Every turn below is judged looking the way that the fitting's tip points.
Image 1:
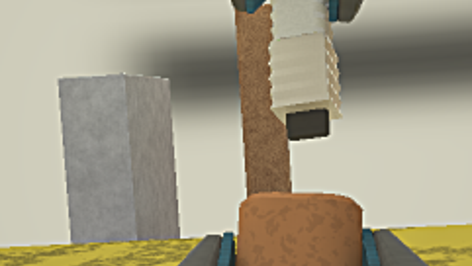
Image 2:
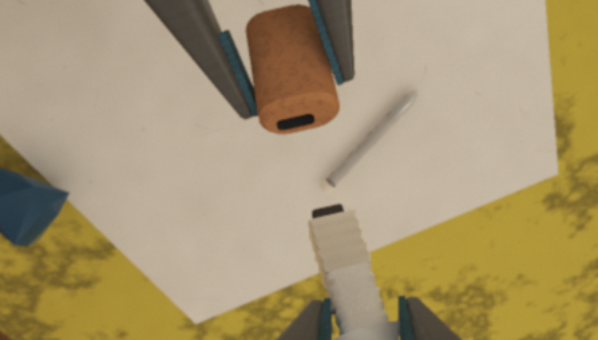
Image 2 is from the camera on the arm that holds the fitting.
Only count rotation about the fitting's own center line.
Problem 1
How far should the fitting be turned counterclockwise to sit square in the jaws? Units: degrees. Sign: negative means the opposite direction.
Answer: 6
